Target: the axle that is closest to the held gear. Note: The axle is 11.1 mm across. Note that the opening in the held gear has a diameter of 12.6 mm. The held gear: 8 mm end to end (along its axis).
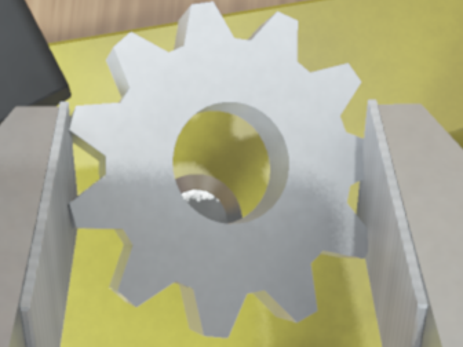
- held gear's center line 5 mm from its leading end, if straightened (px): (219, 164)
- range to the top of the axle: 11.3 cm
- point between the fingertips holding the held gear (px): (218, 158)

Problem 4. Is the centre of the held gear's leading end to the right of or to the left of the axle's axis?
right

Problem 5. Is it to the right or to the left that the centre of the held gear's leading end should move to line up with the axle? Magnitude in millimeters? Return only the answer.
1.9 mm left

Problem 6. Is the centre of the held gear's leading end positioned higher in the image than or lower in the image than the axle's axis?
higher

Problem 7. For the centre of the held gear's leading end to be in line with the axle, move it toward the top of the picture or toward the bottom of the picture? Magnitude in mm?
6.0 mm down
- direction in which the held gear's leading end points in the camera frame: [-0.20, 0.28, 0.94]
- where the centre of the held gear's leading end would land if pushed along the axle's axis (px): (212, 169)

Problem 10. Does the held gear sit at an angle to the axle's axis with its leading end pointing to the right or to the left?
left
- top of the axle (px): (196, 222)
